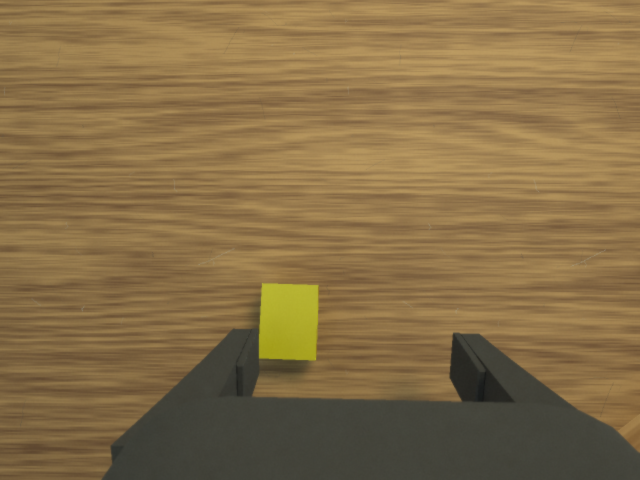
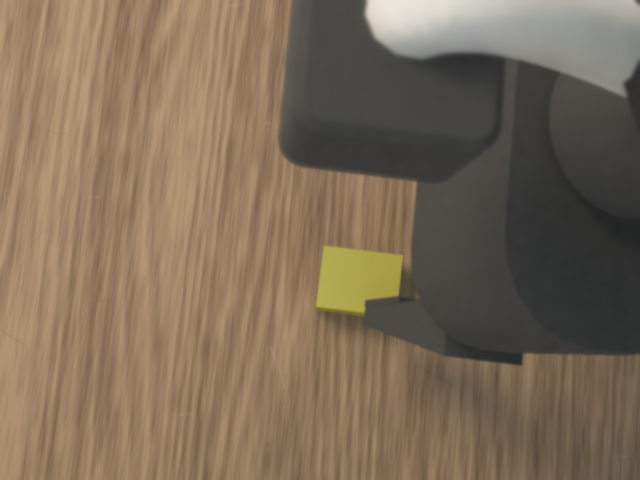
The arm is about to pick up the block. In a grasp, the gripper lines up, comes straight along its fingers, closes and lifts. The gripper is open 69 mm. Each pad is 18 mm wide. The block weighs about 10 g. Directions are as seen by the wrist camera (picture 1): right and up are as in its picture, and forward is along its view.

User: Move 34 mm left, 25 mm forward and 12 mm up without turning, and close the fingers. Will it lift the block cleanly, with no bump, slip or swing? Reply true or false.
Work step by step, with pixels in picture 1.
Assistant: Open fingertips: [186, 307] and [351, 310]
Their height above the table: 12 mm
Way in: clear.
The fingers overlap it by 9 mm from their tips.
Width at the pads: 23 mm
Once gripped, the pads press on it head-on.
Weight: about 10 g
Center of mass: [290, 320]
The pads can hold that.
Answer: true

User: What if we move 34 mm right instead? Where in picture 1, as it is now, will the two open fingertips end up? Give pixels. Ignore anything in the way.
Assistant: [352, 351] and [544, 355]

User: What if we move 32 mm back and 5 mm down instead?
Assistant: [243, 396] and [484, 401]

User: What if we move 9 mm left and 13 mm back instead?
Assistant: [226, 361] and [435, 365]
